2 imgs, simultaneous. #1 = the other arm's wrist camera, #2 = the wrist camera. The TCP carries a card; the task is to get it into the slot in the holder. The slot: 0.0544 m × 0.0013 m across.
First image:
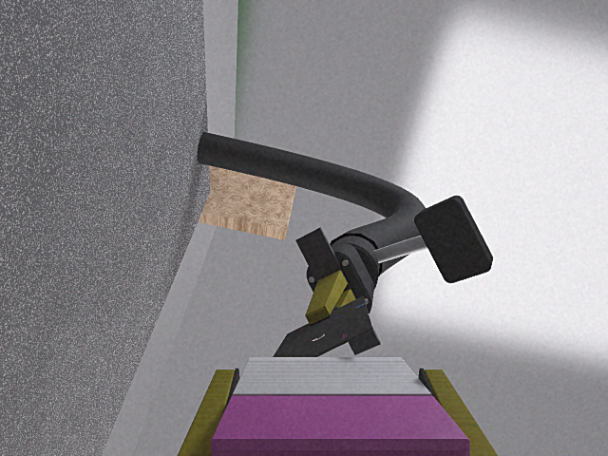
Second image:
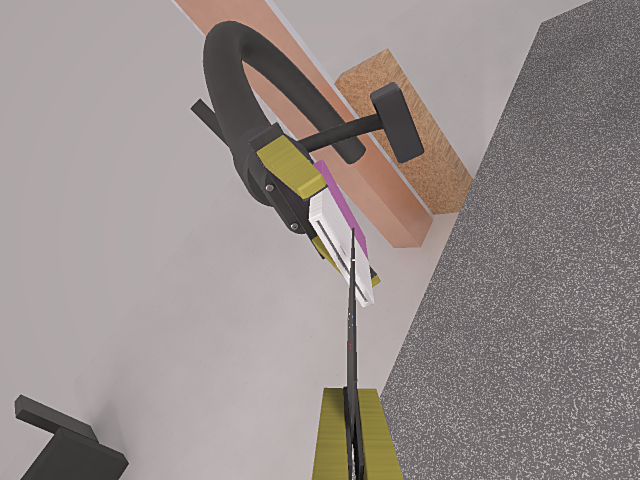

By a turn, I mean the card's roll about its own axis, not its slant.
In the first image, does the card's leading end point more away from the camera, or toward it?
toward
